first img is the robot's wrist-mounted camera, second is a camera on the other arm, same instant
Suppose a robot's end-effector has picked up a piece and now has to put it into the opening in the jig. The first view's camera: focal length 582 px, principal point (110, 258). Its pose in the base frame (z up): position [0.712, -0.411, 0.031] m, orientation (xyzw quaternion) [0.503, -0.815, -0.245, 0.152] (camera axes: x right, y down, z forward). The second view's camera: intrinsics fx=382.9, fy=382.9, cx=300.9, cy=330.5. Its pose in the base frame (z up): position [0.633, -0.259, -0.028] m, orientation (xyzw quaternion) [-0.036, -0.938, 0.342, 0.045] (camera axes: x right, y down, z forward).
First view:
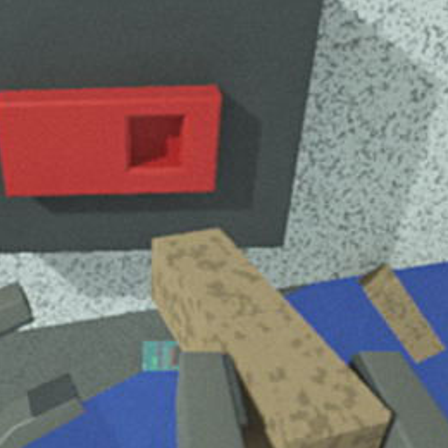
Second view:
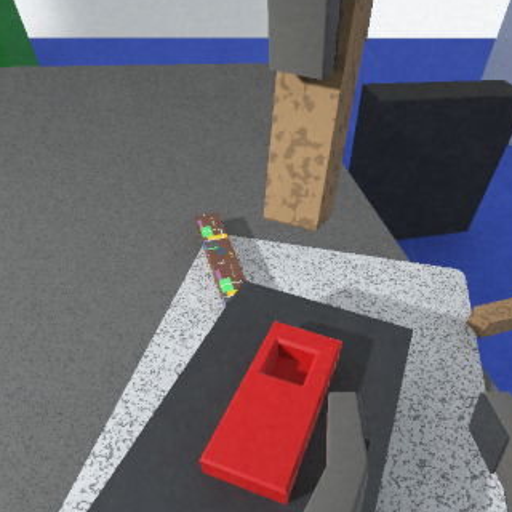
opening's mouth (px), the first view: (156, 144)
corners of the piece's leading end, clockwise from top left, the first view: (154, 239), (214, 229), (209, 282), (152, 292)
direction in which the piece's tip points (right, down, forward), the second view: [-0.14, 0.82, 0.55]
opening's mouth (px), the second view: (290, 361)
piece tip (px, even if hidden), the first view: (182, 261)

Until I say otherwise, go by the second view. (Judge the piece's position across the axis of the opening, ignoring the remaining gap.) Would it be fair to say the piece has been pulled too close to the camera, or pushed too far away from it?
pushed

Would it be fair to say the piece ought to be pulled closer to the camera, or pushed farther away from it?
pulled
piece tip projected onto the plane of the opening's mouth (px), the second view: (289, 358)
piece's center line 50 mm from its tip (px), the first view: (267, 375)
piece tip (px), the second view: (298, 218)
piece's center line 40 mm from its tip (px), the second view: (315, 99)

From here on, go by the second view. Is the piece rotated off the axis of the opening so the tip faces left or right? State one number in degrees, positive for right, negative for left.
-5
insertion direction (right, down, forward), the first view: [0.00, -0.55, 0.83]
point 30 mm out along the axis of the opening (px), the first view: (161, 175)

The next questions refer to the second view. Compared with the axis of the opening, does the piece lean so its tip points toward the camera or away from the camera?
toward

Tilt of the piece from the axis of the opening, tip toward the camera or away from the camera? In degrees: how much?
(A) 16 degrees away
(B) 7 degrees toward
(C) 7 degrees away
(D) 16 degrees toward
D
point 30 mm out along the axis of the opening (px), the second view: (292, 326)
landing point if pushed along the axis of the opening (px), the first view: (160, 143)
